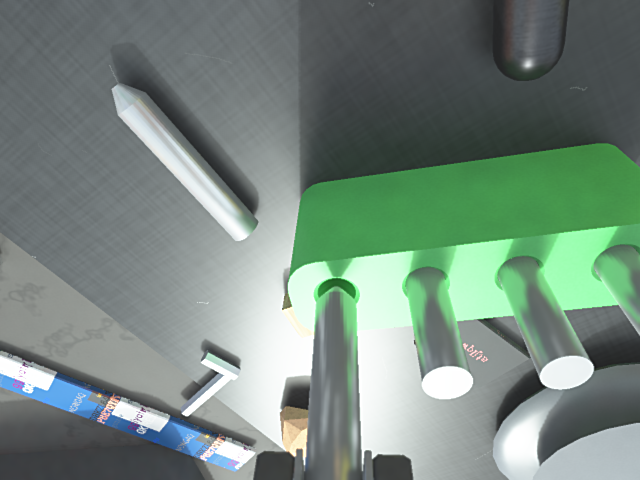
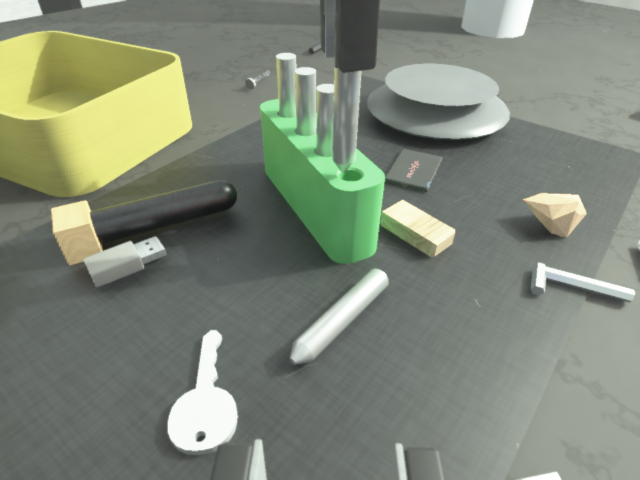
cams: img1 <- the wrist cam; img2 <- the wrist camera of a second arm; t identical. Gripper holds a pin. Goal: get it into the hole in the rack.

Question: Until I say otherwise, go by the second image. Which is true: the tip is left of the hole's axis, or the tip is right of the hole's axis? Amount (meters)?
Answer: left, 0.0035 m
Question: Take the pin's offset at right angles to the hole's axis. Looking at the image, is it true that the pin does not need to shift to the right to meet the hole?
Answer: No
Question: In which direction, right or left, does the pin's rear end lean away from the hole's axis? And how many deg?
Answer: 0°
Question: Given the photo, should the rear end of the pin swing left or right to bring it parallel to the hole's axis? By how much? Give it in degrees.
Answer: 0°
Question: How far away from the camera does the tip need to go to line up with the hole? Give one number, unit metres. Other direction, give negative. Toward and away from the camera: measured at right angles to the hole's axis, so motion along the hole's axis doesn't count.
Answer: 0.0015
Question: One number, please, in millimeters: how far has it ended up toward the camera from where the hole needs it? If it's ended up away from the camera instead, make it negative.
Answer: +1.5 mm
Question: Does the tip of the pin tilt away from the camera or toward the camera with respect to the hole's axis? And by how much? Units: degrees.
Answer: 0°
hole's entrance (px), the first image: (336, 295)
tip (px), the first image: (336, 290)
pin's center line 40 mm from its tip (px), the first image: (334, 427)
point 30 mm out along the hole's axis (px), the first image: (335, 386)
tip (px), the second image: (343, 170)
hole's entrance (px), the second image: (350, 174)
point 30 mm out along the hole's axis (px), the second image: (354, 112)
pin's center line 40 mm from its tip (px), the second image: (347, 83)
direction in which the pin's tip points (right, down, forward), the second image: [-0.01, 0.77, 0.64]
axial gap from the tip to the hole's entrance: 0.0024 m
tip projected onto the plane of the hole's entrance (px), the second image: (342, 175)
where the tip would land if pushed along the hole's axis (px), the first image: (336, 284)
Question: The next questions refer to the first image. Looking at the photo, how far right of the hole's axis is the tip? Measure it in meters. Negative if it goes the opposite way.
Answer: -0.0001
